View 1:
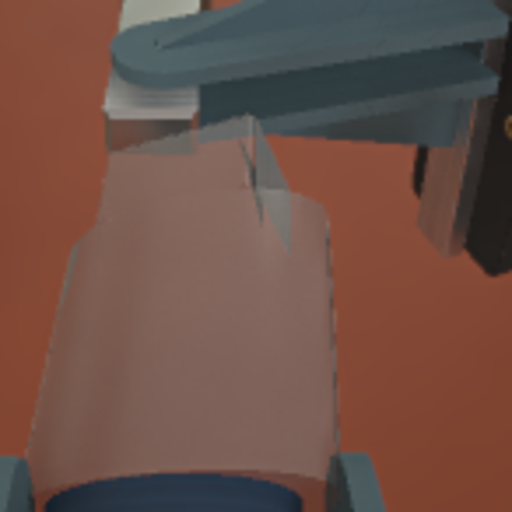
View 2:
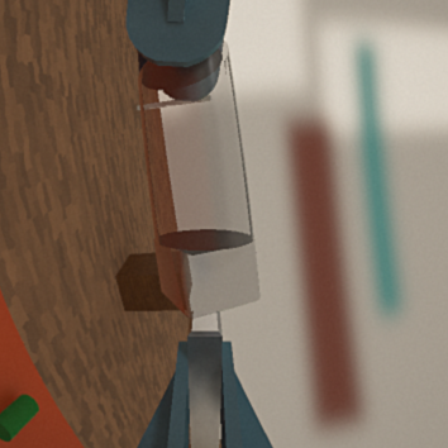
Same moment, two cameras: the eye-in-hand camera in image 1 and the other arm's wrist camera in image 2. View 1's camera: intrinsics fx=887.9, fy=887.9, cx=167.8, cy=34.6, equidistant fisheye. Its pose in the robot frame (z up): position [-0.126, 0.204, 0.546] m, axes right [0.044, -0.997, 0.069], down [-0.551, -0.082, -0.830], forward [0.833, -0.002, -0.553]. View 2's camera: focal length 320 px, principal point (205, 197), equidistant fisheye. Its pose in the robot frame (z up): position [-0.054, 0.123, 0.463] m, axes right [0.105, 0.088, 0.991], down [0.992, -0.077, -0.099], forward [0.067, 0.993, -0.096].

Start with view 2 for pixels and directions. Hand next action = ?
Swing the gripped piece's rear end 7° right and 3° toward the camera, pivoting on its leading end. Turn it 22° clockwise, as seen from its rear end. Shift the gripped piece 8 mm away from the camera. Then guide it straight on.

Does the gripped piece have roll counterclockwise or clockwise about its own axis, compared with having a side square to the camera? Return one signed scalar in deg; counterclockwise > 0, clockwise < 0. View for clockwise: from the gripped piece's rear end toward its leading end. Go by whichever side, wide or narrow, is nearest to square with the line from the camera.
20

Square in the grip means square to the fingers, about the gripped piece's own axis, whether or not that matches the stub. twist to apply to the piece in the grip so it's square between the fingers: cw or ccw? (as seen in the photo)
cw
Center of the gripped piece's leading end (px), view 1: (200, 173)
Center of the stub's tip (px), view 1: (150, 136)
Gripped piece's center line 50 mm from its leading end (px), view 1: (173, 464)
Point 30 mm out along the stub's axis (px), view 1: (139, 257)
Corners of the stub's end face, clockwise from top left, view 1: (110, 118), (190, 119), (190, 153), (112, 153)
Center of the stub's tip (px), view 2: (205, 320)
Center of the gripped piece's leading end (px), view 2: (206, 296)
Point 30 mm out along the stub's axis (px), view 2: (205, 215)
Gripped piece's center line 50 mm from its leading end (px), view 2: (182, 94)
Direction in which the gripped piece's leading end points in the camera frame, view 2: [0.12, 0.99, 0.02]
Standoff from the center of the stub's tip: 11 mm
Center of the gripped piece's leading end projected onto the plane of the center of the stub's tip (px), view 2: (206, 333)
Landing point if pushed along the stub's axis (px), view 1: (201, 134)

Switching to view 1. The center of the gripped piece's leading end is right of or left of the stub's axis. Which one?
Right

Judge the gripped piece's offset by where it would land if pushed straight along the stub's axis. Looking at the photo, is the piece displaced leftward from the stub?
No
